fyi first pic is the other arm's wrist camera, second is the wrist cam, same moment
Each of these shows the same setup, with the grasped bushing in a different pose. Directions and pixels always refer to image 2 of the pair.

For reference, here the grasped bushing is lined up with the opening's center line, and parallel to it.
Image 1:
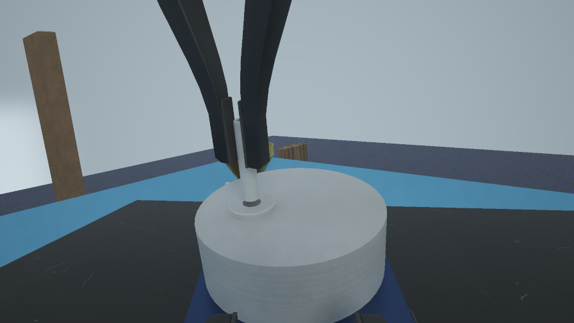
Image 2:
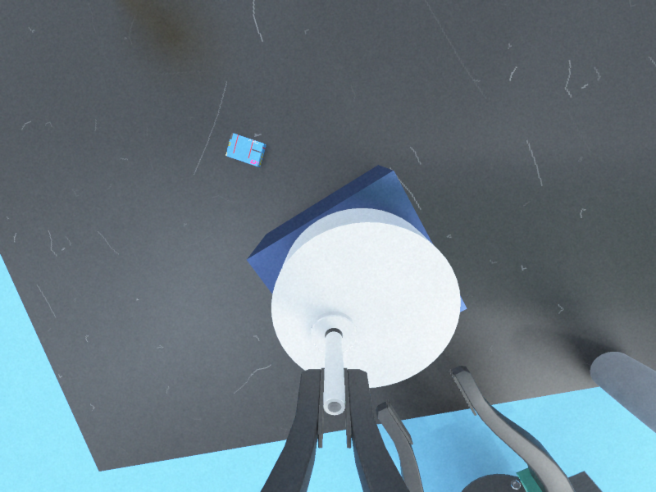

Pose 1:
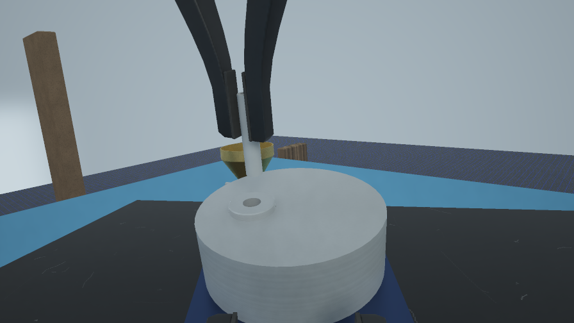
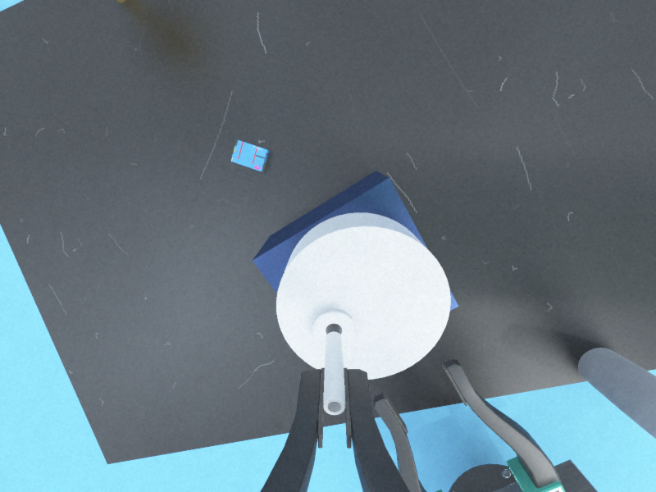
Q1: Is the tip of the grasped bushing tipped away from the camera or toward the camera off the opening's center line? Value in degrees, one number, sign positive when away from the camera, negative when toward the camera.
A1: 0.0
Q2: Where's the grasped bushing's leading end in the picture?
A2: [333, 338]
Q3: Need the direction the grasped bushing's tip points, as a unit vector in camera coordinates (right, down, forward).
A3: [0.01, -0.32, 0.95]
